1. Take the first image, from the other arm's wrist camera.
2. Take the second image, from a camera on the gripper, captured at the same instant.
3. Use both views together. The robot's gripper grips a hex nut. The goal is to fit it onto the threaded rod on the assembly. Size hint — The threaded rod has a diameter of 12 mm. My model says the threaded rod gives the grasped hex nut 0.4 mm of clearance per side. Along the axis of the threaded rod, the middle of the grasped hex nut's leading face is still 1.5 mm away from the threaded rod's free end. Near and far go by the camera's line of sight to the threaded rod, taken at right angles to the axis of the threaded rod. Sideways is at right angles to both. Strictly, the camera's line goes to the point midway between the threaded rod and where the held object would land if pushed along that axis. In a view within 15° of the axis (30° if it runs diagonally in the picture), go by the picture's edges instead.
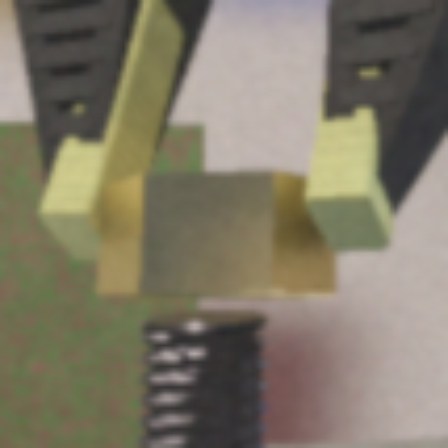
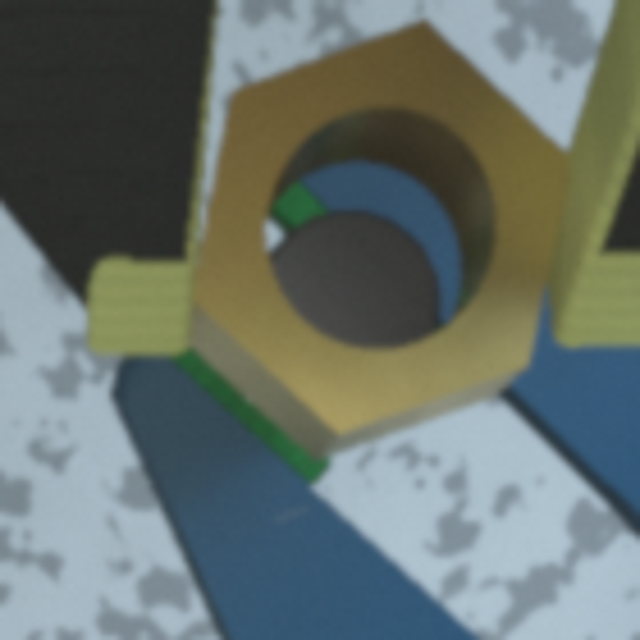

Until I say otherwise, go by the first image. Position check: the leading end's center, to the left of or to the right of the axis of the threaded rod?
Right
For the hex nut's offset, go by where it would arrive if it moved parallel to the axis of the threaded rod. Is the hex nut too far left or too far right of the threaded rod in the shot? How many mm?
Right, 1.0 mm
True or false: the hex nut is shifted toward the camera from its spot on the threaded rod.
False
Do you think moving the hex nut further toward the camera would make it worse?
No
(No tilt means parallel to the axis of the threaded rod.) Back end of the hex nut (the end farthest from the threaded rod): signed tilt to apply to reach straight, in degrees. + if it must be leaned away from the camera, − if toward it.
-6.6°
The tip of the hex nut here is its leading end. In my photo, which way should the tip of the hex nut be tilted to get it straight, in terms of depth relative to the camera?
Away from the camera
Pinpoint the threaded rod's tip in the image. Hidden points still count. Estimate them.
(204, 316)
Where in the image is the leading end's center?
(215, 298)
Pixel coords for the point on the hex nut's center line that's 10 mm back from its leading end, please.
(219, 187)
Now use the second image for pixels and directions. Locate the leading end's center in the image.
(354, 274)
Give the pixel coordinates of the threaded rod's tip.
(346, 310)
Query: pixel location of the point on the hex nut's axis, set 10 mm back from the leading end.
(380, 230)
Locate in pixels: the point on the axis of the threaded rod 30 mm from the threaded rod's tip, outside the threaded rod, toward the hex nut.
(436, 249)
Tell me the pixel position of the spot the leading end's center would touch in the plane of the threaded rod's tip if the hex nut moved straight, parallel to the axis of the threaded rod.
(351, 277)
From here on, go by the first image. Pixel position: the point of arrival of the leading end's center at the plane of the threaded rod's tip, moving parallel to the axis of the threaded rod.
(215, 314)
